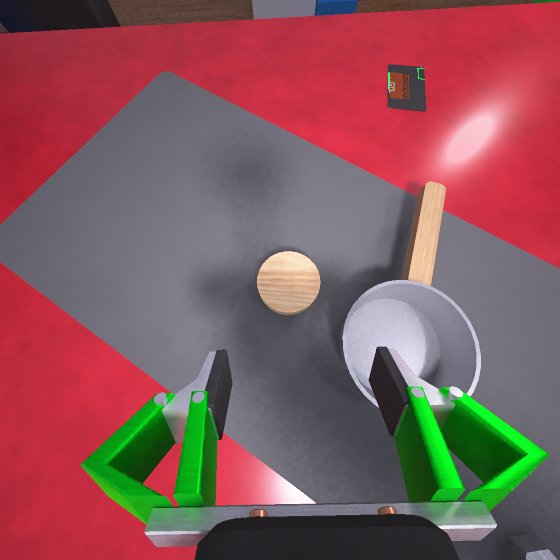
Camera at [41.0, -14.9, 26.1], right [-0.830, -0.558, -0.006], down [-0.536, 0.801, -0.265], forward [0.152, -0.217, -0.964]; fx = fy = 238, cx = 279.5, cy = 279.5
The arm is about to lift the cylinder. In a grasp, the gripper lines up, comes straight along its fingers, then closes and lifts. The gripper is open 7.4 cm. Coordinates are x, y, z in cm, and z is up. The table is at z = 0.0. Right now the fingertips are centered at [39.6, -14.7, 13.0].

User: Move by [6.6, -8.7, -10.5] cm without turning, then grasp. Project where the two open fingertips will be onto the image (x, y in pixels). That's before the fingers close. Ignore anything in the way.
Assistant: [250, 250] and [319, 249]

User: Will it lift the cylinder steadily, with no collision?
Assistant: No.

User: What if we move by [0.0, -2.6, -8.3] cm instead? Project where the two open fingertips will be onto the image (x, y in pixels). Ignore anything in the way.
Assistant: [267, 332] and [351, 330]

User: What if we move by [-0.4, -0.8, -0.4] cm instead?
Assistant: [246, 356] and [382, 353]

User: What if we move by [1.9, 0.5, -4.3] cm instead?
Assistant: [216, 351] and [321, 349]

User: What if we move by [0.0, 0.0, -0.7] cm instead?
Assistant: [232, 365] and [367, 363]

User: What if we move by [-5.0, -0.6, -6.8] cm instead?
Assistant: [305, 390] and [401, 388]

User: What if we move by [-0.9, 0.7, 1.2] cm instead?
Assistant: [231, 393] and [392, 390]

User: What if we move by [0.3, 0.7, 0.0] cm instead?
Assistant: [216, 375] and [359, 372]

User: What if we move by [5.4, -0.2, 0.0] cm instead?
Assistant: [154, 306] and [287, 304]
